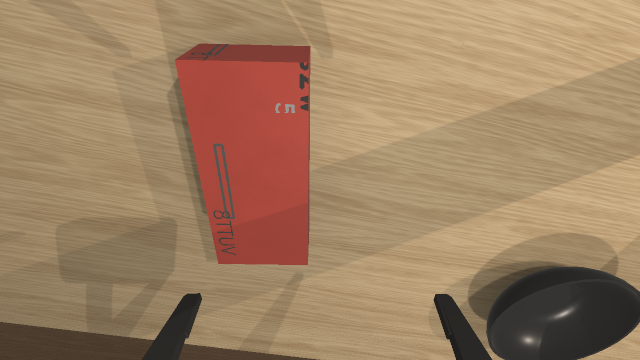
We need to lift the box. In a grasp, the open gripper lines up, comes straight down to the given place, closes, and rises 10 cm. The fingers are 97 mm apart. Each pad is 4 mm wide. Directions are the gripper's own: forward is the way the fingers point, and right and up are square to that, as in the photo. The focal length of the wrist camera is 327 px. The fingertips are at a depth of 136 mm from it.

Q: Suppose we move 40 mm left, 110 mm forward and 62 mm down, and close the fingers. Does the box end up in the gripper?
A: Yes
